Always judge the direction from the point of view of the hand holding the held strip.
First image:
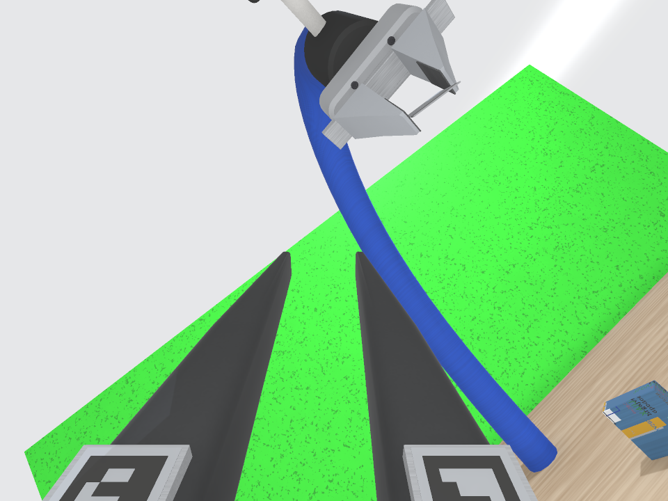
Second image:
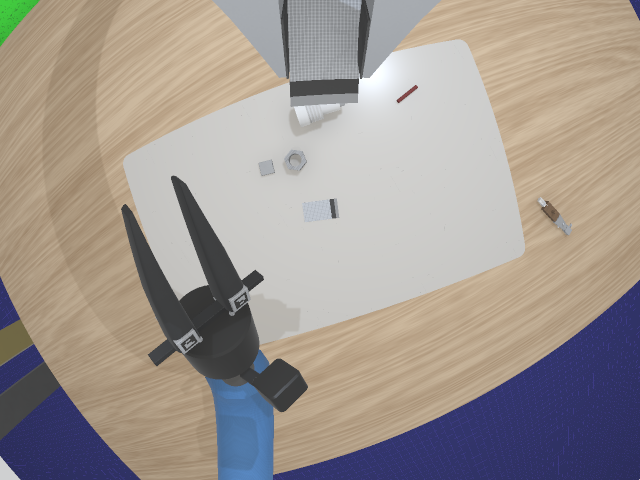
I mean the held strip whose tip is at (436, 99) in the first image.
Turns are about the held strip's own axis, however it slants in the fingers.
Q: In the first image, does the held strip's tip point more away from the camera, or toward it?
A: toward
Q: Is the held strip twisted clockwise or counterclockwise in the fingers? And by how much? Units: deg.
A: counterclockwise, 12 deg
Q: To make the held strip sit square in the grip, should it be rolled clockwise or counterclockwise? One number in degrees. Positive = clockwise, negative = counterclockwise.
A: +12
